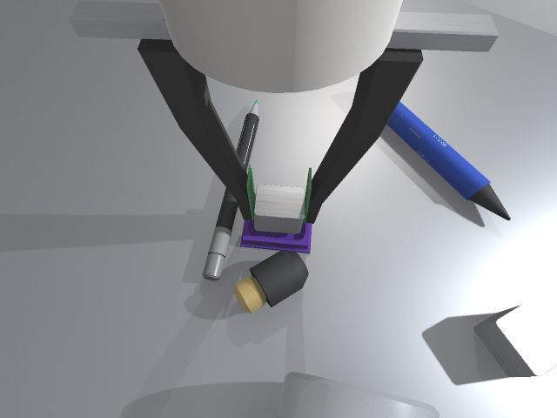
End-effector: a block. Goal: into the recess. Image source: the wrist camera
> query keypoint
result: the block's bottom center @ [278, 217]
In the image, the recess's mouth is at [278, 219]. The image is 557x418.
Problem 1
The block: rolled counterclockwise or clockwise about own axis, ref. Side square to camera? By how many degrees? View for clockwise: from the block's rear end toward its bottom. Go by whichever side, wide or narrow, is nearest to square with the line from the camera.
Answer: counterclockwise, 3°
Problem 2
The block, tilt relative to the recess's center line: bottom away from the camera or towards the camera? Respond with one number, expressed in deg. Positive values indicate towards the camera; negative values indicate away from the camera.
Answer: 0
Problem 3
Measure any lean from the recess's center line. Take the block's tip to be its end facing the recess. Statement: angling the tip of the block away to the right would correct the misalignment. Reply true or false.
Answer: true
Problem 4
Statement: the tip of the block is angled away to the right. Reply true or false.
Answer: false
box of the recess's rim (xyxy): [250, 200, 304, 238]
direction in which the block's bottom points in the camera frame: [-0.06, 0.46, 0.88]
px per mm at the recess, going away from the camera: 1.4
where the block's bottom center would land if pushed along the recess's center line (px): [278, 218]
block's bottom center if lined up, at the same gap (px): [278, 218]
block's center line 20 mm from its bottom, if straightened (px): [278, 202]
